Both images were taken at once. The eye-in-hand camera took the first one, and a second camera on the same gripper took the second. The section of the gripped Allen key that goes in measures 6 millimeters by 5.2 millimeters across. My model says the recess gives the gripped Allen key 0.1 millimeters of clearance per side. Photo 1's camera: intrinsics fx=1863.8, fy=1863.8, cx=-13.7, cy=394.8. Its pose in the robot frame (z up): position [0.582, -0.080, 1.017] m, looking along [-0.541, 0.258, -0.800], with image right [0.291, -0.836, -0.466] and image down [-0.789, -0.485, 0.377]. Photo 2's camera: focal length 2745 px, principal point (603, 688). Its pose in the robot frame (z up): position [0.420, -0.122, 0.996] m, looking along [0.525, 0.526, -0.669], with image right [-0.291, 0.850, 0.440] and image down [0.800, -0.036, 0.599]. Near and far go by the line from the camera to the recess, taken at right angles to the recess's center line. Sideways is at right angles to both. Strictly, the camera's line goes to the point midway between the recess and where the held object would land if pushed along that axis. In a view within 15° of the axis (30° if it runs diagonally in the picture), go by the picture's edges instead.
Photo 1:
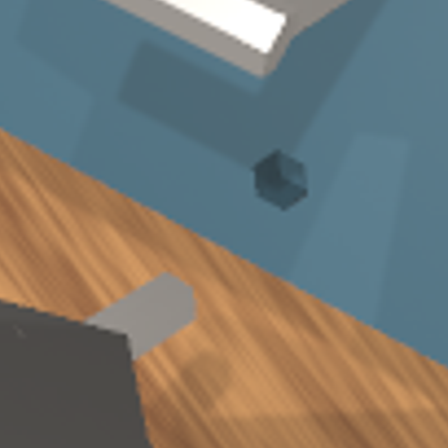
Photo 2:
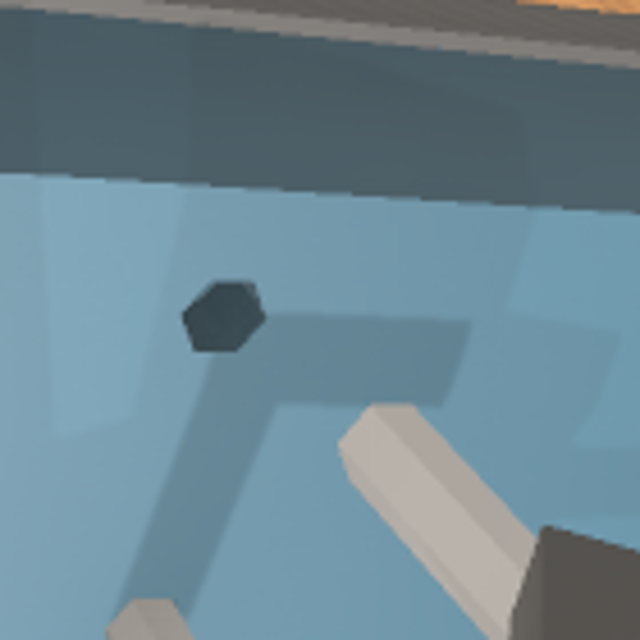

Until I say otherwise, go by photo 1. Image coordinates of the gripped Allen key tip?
(171, 301)
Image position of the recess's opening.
(280, 180)
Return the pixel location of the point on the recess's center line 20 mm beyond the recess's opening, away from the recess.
(206, 242)
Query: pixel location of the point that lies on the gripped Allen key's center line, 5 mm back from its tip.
(145, 318)
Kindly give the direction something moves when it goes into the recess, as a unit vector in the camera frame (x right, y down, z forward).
[0.47, -0.38, 0.80]
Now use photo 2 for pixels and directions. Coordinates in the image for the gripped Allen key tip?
(377, 438)
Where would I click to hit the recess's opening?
(224, 316)
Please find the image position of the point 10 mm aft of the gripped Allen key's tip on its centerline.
(457, 527)
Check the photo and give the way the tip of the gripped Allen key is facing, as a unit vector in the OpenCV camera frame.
[-0.52, -0.58, 0.62]
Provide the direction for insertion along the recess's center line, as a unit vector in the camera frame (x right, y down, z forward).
[-0.44, -0.60, 0.67]
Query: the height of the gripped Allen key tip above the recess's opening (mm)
23.6
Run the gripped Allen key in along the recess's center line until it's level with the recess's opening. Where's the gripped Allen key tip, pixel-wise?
(241, 248)
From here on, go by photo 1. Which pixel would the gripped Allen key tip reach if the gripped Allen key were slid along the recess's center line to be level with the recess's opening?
(260, 223)
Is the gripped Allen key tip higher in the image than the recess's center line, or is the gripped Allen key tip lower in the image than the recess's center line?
Lower
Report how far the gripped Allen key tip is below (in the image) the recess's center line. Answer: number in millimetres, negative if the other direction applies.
4.9
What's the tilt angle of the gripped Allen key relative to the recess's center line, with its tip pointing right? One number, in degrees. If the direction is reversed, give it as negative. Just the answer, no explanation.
6
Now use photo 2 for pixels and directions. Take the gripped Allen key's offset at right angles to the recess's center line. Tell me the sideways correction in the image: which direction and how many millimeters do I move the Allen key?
Left, 3.6 mm
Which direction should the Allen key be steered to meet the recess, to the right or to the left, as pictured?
It should be steered to the left.
